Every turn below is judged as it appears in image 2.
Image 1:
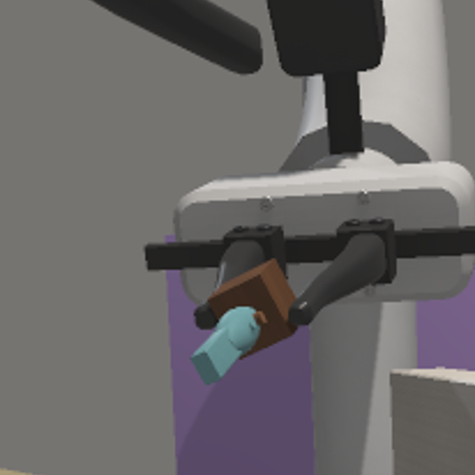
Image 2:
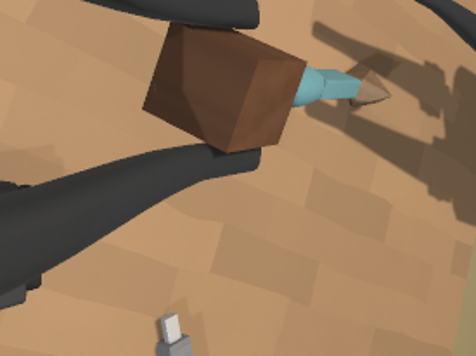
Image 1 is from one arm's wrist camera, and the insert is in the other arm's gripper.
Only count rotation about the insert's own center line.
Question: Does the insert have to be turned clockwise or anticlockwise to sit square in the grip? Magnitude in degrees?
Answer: 22.6 deg anticlockwise
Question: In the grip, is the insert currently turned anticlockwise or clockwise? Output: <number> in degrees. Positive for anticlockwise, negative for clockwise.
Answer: -22.6
